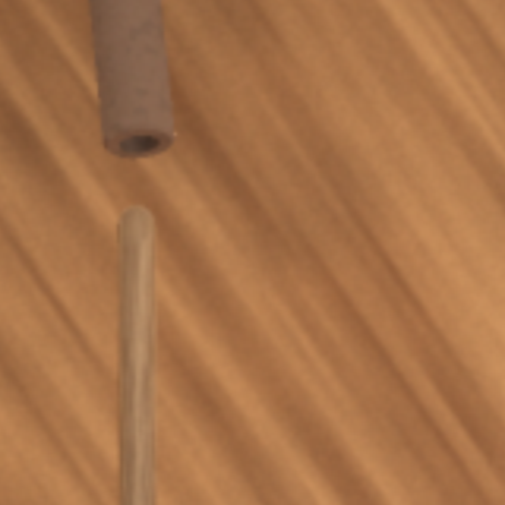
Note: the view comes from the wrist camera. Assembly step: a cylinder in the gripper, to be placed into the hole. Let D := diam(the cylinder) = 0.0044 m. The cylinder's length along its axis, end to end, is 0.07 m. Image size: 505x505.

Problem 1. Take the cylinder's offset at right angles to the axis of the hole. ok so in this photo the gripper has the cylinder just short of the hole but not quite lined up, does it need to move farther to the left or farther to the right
farther to the right
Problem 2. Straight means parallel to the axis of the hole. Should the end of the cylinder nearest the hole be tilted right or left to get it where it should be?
left
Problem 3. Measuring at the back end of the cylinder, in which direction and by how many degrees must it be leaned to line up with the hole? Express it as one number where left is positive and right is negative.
-5°
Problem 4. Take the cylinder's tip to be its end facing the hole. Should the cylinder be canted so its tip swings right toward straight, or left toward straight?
Left
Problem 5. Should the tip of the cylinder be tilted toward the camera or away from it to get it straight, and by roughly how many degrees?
Away from the camera, 4°
